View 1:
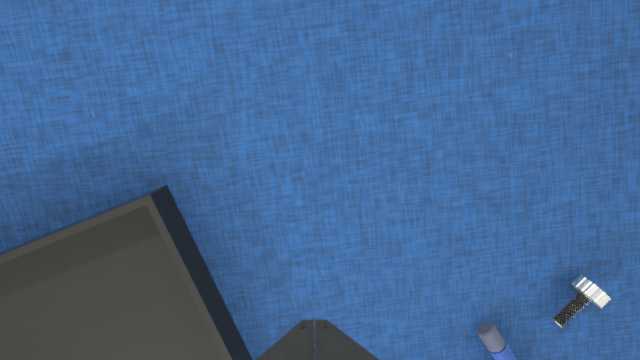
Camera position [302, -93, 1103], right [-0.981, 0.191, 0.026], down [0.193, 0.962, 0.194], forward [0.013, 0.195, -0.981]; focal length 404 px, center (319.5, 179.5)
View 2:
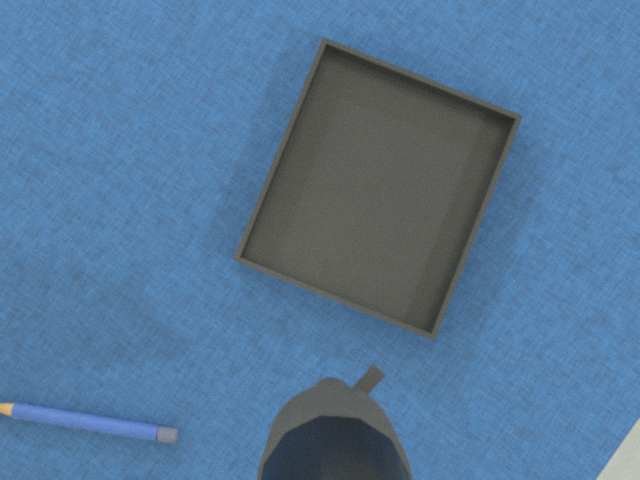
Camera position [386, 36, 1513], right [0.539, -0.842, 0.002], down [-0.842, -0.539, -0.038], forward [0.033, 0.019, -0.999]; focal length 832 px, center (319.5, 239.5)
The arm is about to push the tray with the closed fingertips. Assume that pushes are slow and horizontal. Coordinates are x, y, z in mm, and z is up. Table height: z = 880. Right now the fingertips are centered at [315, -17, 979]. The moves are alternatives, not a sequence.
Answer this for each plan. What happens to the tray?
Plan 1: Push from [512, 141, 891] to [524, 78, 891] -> It slides, and turns clockwise by about 20° (seen from above).
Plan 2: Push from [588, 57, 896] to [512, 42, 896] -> It slides along with almost no turn.
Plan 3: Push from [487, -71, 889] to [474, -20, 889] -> It slides along with almost no turn.
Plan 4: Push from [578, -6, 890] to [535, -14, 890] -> It slides, and turns clockwise by about 10° (seen from above).
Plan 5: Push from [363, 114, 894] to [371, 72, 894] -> It slides, and turns counterclockwise by about 10° (seen from above).
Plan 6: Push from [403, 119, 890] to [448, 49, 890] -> It slides along with almost no turn.
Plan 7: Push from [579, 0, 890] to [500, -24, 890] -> It slides, and turns clockwise by about 25° (seen from above).
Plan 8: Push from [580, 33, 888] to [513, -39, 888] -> It slides, and turns clockwise by about 30° (seen from above).
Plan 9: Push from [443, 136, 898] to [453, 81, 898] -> It slides along with almost no turn.
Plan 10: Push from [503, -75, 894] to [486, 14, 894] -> It slides, and turns counterclockwise by about 10° (seen from above).
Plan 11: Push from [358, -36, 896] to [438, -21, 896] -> It slides, and turns counterclockwise by about 15° (seen from above).
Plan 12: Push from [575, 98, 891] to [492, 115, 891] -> It slides, and turns counterclockwise by about 20° (seen from above).
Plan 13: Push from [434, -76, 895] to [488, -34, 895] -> It slides, and turns counterclockwise by about 10° (seen from above).
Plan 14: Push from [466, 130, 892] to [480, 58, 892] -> It slides, and turns clockwise by about 15° (seen from above).
